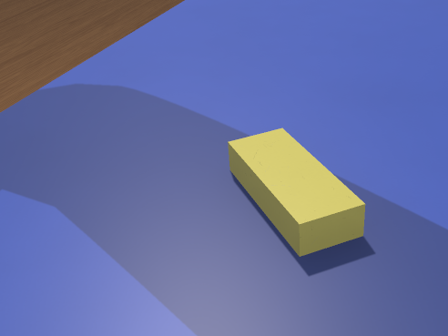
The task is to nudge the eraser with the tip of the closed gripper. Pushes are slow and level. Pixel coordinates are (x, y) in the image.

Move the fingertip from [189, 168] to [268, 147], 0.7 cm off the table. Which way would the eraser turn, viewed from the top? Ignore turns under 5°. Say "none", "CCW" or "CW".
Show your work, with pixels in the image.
In the image, it goes mostly right.
The center of mass is at [289, 185].
The push's line passes above the center of mass.
Pushing right, above the center of mass, turns it clockwise.
Answer: CW
